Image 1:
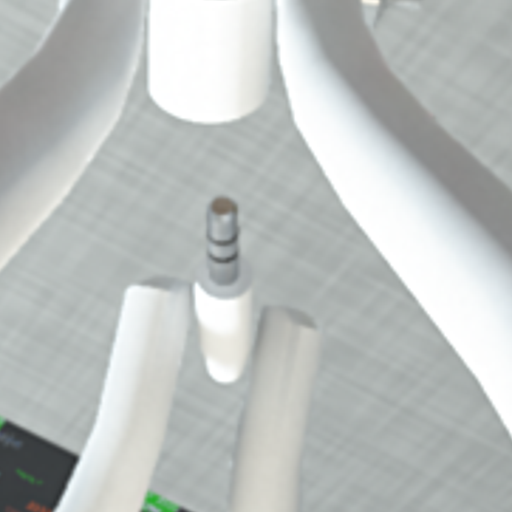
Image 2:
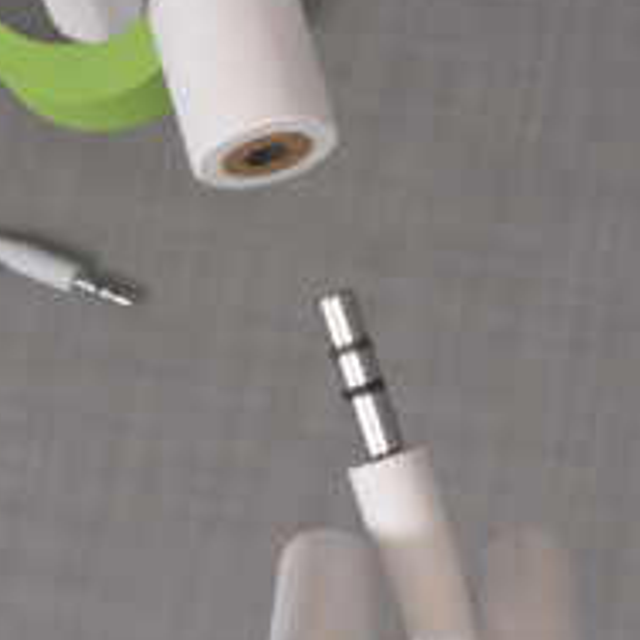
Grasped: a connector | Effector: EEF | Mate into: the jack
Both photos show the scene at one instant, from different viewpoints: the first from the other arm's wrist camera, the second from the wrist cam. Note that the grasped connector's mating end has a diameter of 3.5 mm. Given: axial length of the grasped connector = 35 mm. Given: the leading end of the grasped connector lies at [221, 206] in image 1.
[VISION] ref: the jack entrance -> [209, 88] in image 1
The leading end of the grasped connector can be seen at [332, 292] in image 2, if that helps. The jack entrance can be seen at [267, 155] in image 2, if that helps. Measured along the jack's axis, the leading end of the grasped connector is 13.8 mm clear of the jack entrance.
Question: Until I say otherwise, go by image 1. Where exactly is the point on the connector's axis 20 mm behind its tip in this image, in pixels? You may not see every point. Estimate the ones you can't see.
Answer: [224, 302]
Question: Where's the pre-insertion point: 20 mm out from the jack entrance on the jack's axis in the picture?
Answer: [204, 234]
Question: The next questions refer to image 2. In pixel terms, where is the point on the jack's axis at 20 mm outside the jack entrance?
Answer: [333, 377]
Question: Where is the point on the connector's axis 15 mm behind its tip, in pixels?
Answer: [390, 468]
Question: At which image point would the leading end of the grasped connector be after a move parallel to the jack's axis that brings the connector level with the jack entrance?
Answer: [285, 137]
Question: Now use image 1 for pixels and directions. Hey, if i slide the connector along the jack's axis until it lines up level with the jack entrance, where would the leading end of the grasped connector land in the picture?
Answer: [225, 102]
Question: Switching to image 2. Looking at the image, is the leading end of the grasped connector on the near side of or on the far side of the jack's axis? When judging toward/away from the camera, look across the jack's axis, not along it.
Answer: Near side
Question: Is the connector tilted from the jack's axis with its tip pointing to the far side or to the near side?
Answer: Near side
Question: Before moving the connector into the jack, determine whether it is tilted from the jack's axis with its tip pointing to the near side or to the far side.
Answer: Near side
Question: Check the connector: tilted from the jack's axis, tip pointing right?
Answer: No
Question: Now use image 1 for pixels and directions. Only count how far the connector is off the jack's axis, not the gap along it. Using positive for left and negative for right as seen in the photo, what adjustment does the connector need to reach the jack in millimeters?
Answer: +1.8 mm
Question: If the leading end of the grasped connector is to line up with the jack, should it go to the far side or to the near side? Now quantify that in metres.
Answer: 0.0025 m to the far side
